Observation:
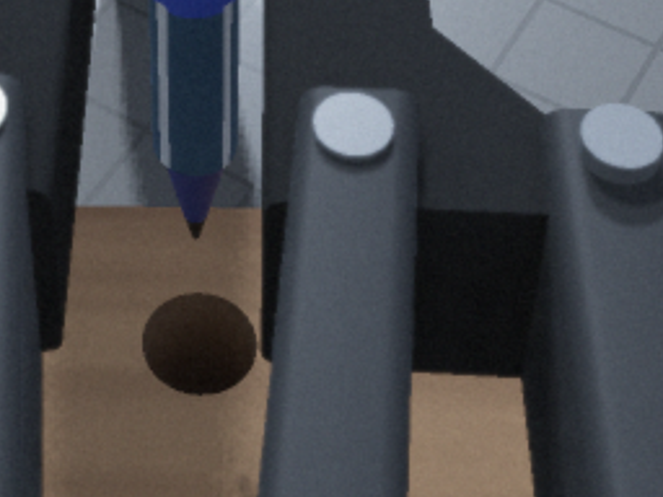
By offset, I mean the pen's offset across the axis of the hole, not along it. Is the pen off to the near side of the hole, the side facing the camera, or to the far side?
far
